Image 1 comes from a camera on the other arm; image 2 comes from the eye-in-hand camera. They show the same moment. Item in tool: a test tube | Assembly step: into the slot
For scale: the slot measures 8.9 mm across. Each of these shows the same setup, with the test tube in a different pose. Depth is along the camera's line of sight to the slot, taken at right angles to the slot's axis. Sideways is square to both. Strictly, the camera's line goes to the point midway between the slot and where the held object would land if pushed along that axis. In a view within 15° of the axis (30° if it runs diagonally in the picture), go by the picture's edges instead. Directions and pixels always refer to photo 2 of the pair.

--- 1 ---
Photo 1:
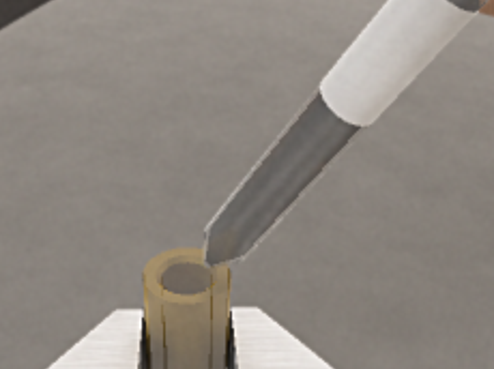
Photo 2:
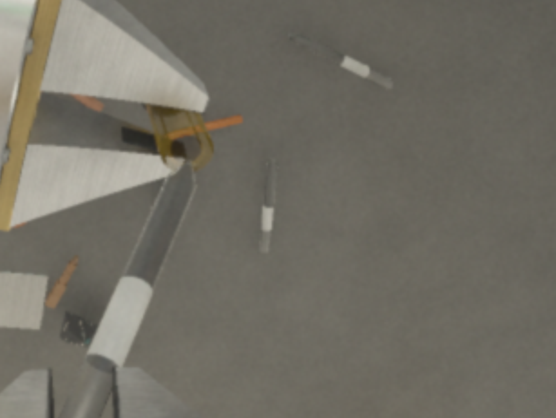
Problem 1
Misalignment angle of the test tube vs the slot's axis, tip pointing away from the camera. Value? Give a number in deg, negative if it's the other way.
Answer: -9
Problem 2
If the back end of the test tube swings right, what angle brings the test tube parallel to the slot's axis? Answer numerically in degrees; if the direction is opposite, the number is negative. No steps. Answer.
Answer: 28
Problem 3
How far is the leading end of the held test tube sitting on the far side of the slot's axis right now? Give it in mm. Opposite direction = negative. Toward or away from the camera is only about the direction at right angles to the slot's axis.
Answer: 4.1
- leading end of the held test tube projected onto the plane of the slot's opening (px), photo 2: [188, 163]
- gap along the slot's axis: 0.9 mm

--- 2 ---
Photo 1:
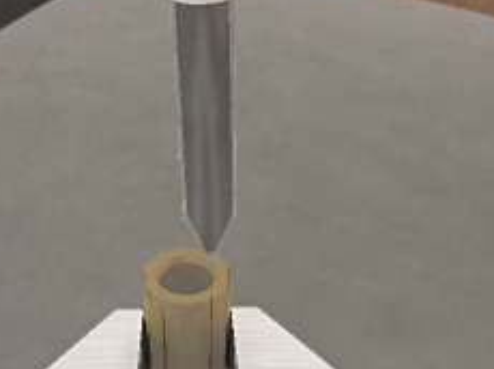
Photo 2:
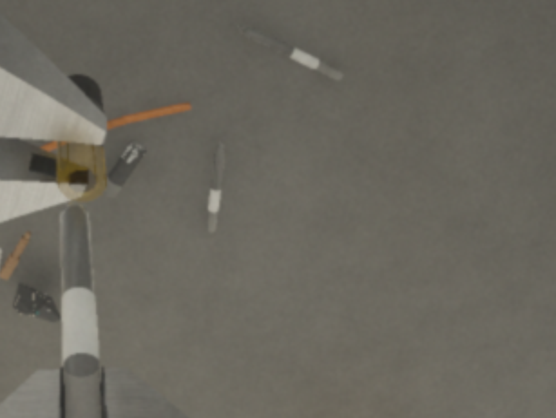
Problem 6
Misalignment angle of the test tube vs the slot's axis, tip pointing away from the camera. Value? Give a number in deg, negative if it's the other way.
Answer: 2
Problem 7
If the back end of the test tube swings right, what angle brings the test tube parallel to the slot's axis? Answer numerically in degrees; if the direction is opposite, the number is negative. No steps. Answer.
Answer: -1
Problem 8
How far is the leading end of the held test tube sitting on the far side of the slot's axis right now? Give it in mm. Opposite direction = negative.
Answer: 3.3
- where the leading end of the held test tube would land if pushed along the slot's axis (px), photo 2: [73, 191]
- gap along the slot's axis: 5.9 mm

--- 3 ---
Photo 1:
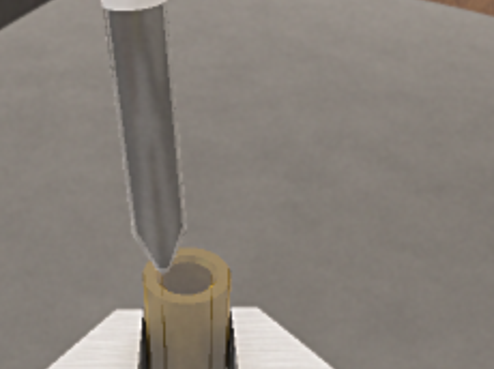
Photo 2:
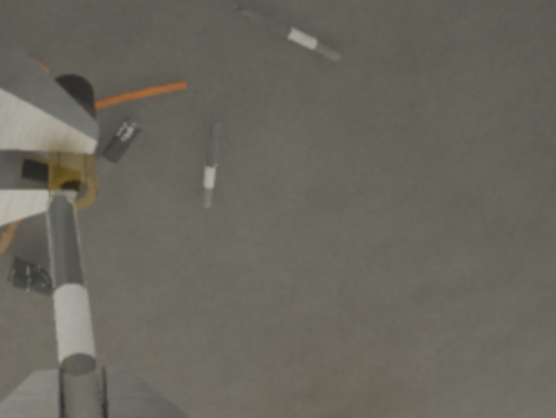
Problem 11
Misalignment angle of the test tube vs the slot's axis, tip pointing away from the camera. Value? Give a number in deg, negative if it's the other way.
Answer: 2
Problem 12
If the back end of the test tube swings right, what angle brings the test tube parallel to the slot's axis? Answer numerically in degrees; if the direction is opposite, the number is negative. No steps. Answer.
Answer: -4
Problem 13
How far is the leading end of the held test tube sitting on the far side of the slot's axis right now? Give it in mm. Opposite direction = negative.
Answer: -5.1
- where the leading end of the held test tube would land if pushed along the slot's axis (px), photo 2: [58, 179]
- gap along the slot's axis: 5.8 mm
